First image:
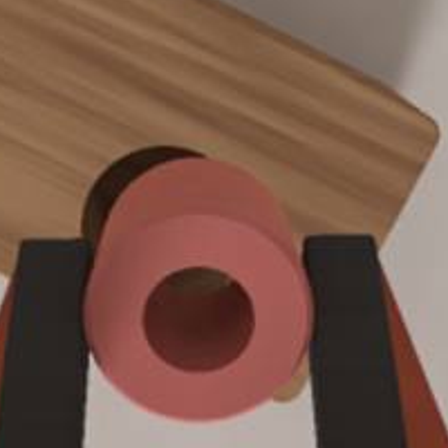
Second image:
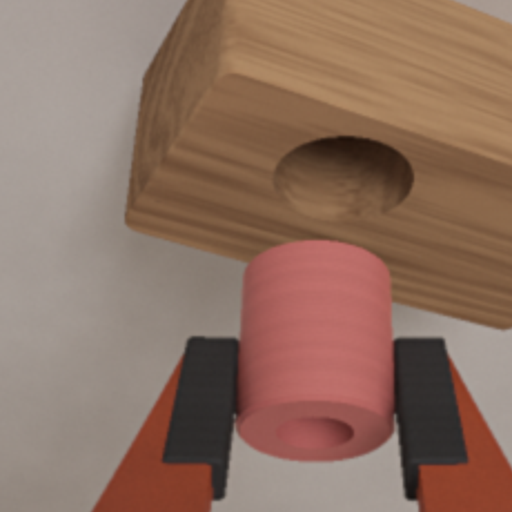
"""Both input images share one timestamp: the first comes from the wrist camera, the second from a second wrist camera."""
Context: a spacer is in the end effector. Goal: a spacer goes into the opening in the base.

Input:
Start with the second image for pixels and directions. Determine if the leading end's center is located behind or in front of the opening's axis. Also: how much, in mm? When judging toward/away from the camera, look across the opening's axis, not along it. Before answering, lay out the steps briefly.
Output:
The second image: leading end at [316, 281], opening at [343, 181]
The first image: leading end at [197, 250], opening at [164, 228]
Let g be the gap along the axis, d the offset away from the second image's camera, and s the offset to the right in the second image
s ≈ -4.7 mm
In the second image it looks 16.7 mm out along the axis: 0.8 g + 0.6 d + 0.01 s = 16.7
In the first image it looks 2.4 mm out along the axis: 0.25 g - 0.96 d + 0.13 s = 2.4
Solving: g = 19.5 mm, d = 1.9 mm
Answer: 1.9 mm behind
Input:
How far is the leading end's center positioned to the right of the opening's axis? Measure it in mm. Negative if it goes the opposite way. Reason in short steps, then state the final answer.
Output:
Leading end at [316, 281], opening at [343, 181]
Gap along the axis ≈ 19.6 mm
Pushed straight in, it lands at [316, 187]
Its miss has a component of 26.8 px to the left
Scale that way ≈ 5.7 px/mm
Offset = 26.8 / 5.7 = 4.7 mm
Answer: -4.7
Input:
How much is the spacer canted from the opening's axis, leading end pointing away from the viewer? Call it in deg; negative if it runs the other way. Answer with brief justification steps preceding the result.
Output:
If it were straight, the spacer would be seen about 58° from end-on
It's seen about 58° from end-on
Its rear end leans 58 - 58 = 0°
Answer: 0
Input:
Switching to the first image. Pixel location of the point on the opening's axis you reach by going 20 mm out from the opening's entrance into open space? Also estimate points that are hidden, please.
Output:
[161, 266]
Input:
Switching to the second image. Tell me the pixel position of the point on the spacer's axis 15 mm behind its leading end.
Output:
[315, 361]
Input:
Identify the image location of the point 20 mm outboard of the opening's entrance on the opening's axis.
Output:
[345, 277]
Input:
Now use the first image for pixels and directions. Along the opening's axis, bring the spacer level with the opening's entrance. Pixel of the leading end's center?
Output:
[196, 215]
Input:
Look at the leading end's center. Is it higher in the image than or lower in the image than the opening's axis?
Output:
Higher
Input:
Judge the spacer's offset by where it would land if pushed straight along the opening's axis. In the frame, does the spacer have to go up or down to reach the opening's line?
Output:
It has to go down in the frame.
